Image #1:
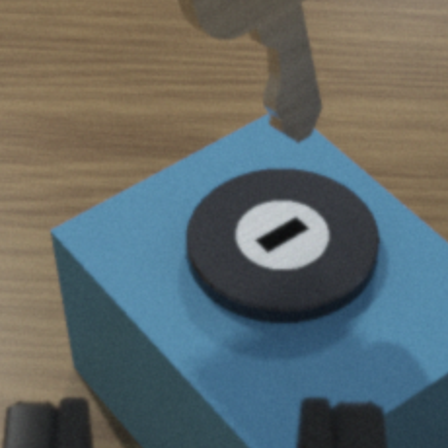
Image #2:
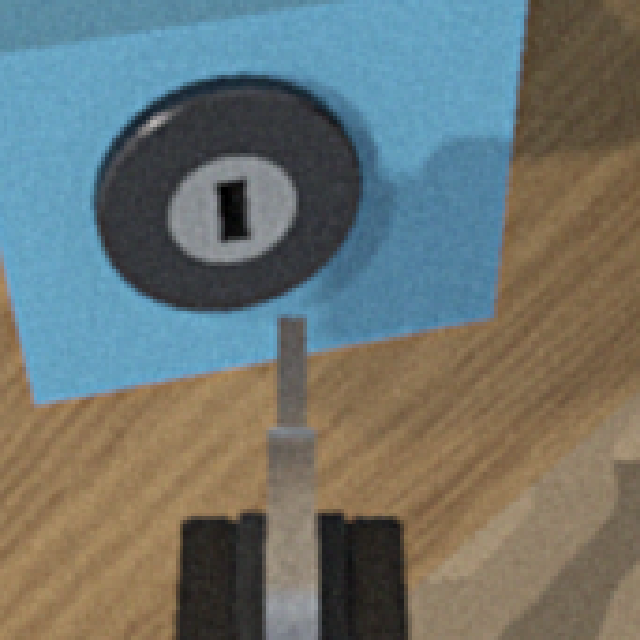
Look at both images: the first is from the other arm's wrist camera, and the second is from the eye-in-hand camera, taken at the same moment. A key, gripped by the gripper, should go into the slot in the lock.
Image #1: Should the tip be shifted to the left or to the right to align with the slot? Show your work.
Tip at (298, 135), slot at (282, 234)
Gap along the axis ≈ 19.4 mm
Pushed straight in, it lands at (294, 236)
Its miss has a component of 12.3 px to the right
Scale that way ≈ 7.02 px/mm
Offset = 12.3 / 7.02 = 1.8 mm
Answer: left
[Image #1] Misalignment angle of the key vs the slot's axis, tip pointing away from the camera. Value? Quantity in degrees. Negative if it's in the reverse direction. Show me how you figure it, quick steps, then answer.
If it were straight, the key would be seen about 47° from end-on
It's seen about 56° from end-on
Its tail end leans 56 - 47 = 9° further from the camera, so its tip points nearer to the camera
Answer: -9
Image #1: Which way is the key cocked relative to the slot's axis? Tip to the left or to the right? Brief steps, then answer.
Tip at (298, 135)
10 mm back along its center line: (284, 70)
If it were straight, that would be at (301, 76)
The difference has a component of 16.9 px to the left
At about 7.99 px/mm, that's 16.9 / 7.99 = 2.1 mm
Its tail end leans asin(2.1 / 10) = 12° that way, so its tip points to the right
Answer: right
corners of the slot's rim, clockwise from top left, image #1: (254, 240), (296, 216), (310, 229), (268, 253)
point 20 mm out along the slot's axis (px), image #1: (285, 130)
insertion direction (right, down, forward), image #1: [0.03, 0.61, 0.79]
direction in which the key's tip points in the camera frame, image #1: [0.23, 0.71, 0.67]
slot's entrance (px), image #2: (233, 210)
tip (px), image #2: (291, 324)
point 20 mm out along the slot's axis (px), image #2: (279, 340)
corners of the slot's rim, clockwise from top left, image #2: (215, 182), (246, 177), (250, 238), (219, 243)
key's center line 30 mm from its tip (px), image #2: (291, 599)
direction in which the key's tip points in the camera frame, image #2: [0.00, -0.78, 0.62]
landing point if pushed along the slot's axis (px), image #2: (245, 199)
